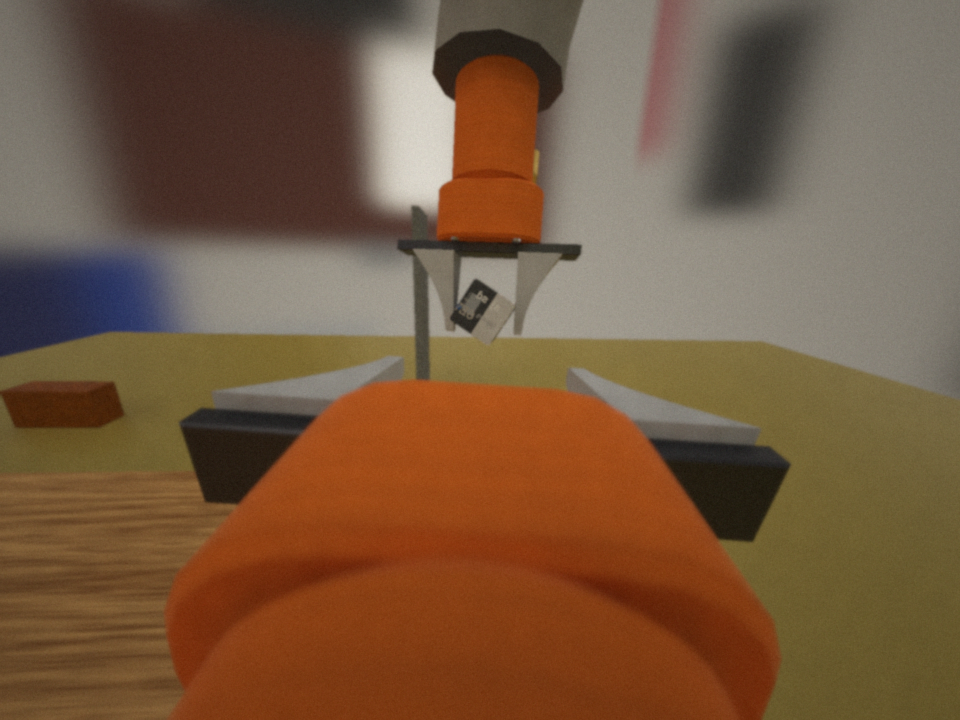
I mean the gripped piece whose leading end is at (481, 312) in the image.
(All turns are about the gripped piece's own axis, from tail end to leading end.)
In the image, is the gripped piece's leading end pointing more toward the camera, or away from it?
toward
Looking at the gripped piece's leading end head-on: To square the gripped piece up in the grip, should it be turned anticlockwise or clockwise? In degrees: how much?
31 degrees anticlockwise
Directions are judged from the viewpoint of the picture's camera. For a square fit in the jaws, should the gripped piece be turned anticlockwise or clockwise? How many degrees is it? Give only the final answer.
31 degrees anticlockwise
